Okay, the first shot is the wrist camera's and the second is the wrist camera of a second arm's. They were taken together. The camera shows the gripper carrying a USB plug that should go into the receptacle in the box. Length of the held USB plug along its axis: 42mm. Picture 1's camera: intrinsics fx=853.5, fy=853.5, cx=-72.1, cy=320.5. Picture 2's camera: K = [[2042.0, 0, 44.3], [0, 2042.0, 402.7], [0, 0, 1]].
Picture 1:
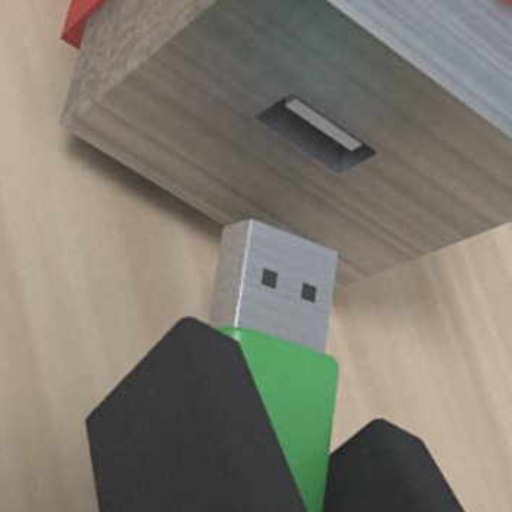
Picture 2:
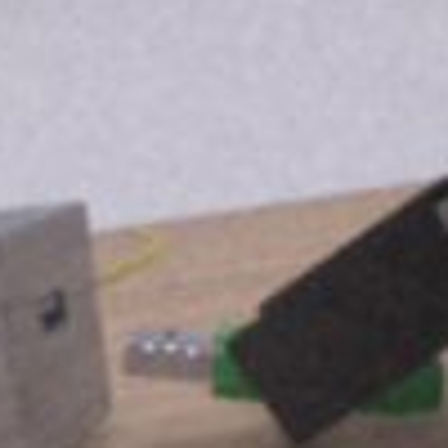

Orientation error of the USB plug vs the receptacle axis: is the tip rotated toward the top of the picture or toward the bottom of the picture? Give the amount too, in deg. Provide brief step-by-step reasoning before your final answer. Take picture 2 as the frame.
Tip at (126,349)
30 mm back along its center line: (348,372)
If it were straight, that would be at (346,330)
The difference has a component of 43.2 px toward the bottom of the picture
At about 7.52 px/mm, that's 43.2 / 7.52 = 5.7 mm
Its tail end leans asin(5.7 / 30) = 11° that way, so its tip points toward the top of the picture
=> up, 11°
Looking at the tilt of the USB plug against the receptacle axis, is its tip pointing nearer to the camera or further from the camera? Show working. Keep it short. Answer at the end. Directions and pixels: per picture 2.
If it were straight, the USB plug would be seen about 75° from end-on
It's seen about 87° from end-on
Its tail end leans 87 - 75 = 12° further from the camera, so its tip points nearer to the camera
=> nearer
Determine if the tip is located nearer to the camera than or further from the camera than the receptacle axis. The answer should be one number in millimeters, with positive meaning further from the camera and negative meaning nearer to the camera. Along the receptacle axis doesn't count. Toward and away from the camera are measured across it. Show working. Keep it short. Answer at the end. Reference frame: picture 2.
Picture 2: tip at (126,349), receptacle at (53,312)
Picture 1: tip at (280,238), receptacle at (316,135)
Let g be the gap along the axis, d the offset away from picture 2's camera, and s the offset downward in picture 2
s ≈ 6.0 mm
In picture 2 it looks 9.3 mm out along the axis: 0.96 g + 0.28 d = 9.3
In picture 1 it looks -2.5 mm across the axis (right is positive): 0.59 d - 0.81 s = -2.5
Solving: g = 8.5 mm, d = 4.0 mm
=> 4.0
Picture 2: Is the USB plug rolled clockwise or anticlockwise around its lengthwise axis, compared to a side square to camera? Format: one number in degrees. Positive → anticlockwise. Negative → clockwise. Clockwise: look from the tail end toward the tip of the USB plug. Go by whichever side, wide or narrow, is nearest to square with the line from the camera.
12
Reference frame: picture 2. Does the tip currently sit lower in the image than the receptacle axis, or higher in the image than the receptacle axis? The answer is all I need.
lower
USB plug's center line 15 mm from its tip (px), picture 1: (261,373)
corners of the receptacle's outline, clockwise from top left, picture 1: (253,117), (292,92), (379,153), (338,174)
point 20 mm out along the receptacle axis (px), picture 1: (300,296)
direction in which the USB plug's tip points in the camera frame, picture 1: [0.21, -0.96, 0.19]
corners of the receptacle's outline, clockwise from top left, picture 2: (38,300), (63,286), (68,322), (43,338)
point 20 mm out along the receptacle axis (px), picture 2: (198,298)
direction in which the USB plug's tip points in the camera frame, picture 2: [-0.99, -0.10, 0.08]
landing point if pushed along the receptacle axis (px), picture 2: (65,355)
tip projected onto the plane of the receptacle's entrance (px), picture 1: (287,175)
